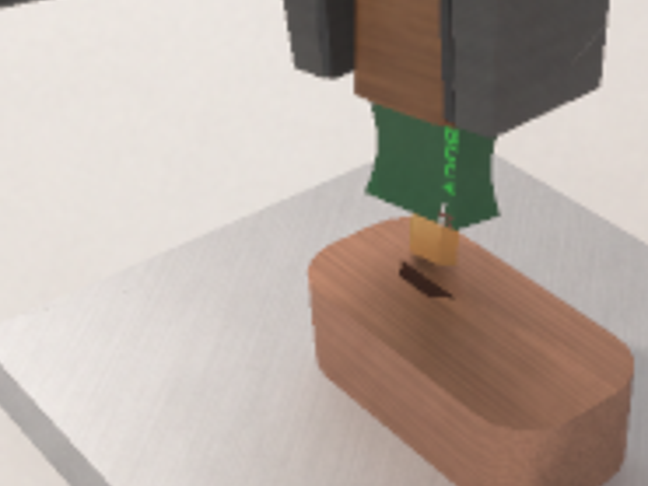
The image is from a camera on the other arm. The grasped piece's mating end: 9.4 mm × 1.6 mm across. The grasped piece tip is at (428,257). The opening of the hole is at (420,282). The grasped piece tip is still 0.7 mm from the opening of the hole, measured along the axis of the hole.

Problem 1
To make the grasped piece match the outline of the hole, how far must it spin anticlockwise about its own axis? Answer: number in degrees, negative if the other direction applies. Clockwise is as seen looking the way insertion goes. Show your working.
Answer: Across its leading end, its midline runs from (406,247) to (451,267)
Matched to the hole, that would run from (408,246) to (449,268)
So it's rolled about 5° anticlockwise
Final answer: -5
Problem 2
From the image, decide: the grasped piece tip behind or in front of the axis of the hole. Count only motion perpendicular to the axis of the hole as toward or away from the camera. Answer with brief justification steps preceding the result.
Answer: Leading end at (428,257), hole at (420,282)
Gap along the axis ≈ 0.7 mm
Pushed straight in, it lands at (428,261)
Its miss has a component of 20.7 px away from the viewer
Scale that way ≈ 4.23 px/mm
Offset = 20.7 / 4.23 = 4.9 mm
Final answer: behind
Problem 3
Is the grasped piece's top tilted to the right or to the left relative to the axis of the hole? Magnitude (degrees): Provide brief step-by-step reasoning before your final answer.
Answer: Leading end at (428,257)
30 mm back along its center line: (438,40)
If it were straight, that would be at (423,58)
The difference has a component of 16.7 px to the right
At about 7.93 px/mm, that's 16.7 / 7.93 = 2.1 mm
Its top leans asin(2.1 / 30) = 4° that way, so its leading end points to the left
Final answer: right, 4 deg
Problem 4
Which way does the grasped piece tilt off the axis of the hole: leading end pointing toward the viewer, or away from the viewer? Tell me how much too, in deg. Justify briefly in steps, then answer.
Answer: If it were straight, the grasped piece would be seen about 55° from end-on
It's seen about 67° from end-on
Its top leans 67 - 55 = 12° away from the viewer, so its leading end points toward the viewer
Final answer: toward, 12 deg
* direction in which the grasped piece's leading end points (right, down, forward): [-0.04, 0.86, 0.51]
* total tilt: 12 deg
